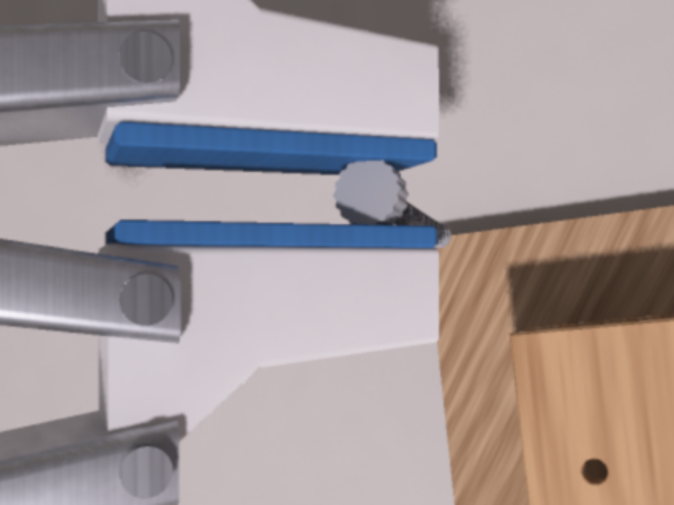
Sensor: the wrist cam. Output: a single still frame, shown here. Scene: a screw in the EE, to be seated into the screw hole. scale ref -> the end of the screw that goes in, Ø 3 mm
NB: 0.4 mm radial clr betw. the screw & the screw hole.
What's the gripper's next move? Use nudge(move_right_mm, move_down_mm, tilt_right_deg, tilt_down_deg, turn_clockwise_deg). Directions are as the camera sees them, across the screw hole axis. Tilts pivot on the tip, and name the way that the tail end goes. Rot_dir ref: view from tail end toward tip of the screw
nudge(16.5, 33.9, 0, 7, 0)
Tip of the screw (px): (440, 236)
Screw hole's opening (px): (594, 471)
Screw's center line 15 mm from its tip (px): (404, 214)
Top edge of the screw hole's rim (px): (594, 458)
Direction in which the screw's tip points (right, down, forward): [0.35, 0.12, 0.93]
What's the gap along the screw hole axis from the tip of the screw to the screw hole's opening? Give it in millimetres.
Unclear from nearly end-on: roughly 17 to 32 mm. A side view would settle it.
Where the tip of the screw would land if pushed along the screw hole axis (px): (485, 244)
